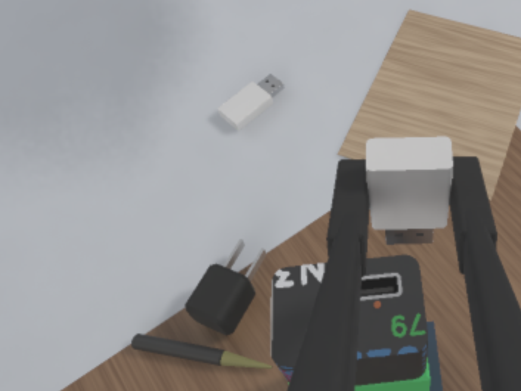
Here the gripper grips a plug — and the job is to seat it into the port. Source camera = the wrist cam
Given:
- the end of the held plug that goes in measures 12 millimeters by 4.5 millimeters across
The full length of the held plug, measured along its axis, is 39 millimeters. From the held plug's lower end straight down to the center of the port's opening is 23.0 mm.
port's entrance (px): (375, 286)
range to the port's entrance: 18.5 cm
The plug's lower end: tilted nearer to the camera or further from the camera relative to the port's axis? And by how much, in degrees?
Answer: nearer, 0.6°
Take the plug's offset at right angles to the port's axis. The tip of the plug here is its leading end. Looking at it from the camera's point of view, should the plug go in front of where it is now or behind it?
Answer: front
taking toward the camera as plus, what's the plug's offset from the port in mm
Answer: -3.9 mm
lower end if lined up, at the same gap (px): (371, 254)
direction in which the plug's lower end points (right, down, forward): [0.00, 0.55, 0.84]
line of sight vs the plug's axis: 25.5°
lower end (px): (409, 236)
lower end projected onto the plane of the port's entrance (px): (409, 270)
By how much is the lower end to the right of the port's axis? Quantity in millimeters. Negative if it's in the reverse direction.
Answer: 10.1
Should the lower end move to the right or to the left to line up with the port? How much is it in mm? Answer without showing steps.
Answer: left, 10.1 mm
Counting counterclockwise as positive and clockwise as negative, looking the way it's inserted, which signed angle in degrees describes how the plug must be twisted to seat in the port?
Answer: 4.4°
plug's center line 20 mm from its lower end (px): (409, 198)
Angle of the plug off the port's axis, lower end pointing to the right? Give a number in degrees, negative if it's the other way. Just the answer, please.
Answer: -0.7
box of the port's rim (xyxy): [353, 275, 398, 297]
